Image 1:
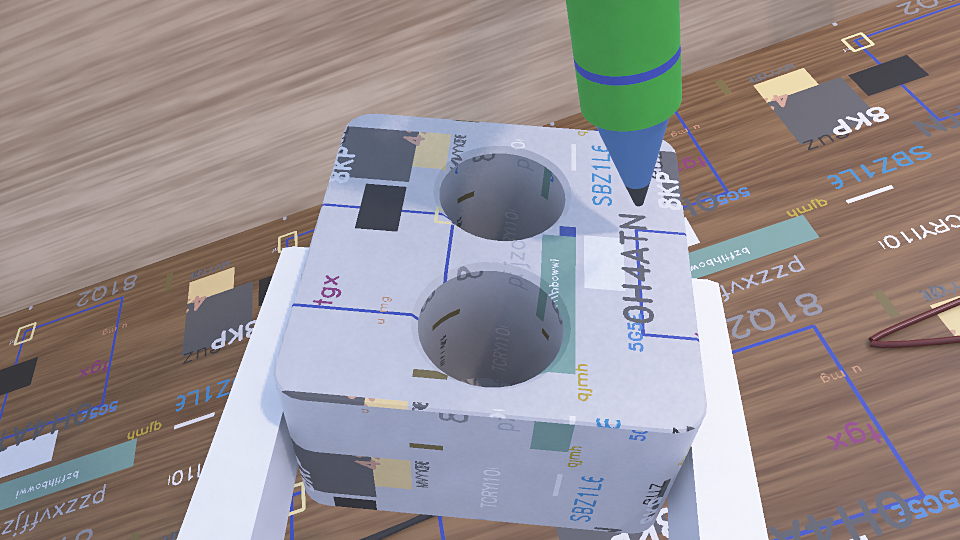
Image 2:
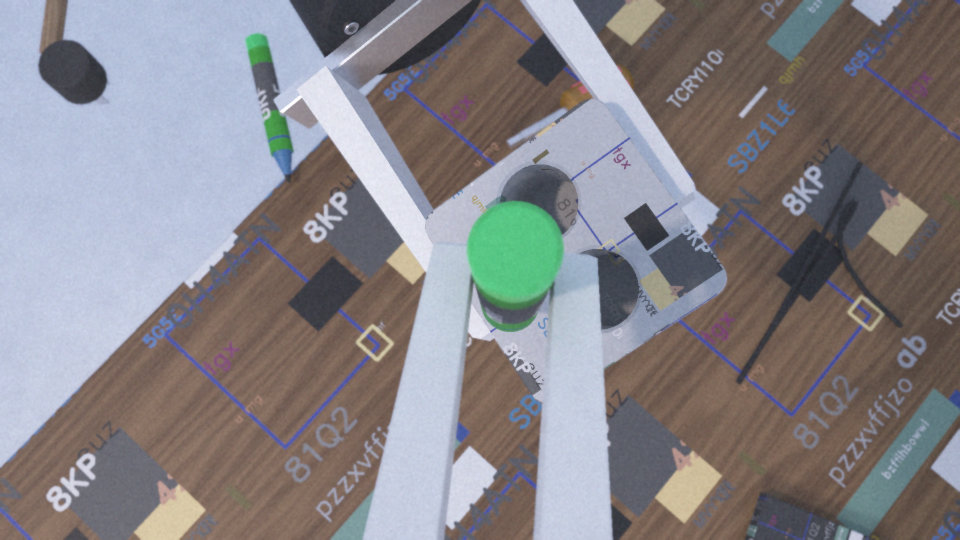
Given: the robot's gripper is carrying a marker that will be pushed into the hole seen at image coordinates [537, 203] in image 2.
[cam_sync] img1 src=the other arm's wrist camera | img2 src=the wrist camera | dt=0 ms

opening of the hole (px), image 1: (491, 321)
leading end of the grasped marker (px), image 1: (639, 203)
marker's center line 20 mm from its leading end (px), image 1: (630, 95)
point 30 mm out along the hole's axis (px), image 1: (502, 166)
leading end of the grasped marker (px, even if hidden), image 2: (509, 310)
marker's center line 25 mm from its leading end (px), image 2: (510, 300)
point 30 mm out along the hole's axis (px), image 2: (515, 188)
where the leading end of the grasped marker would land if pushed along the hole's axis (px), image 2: (515, 309)
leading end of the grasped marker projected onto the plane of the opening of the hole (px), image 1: (630, 234)
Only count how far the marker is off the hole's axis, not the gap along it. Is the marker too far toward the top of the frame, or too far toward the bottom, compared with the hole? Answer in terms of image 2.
Too far toward the bottom
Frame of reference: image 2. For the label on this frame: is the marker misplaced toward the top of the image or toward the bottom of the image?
Bottom
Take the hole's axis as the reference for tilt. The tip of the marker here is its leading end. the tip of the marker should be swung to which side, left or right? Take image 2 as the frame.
right
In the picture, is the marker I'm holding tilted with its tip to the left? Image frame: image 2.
Yes
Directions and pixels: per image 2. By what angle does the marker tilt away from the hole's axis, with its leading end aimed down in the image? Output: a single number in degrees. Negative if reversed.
6
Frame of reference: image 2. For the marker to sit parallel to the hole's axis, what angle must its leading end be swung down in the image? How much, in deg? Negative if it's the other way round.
-6
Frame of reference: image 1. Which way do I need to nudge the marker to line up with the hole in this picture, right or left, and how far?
Left, 19 mm
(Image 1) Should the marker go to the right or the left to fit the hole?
It should go to the left.
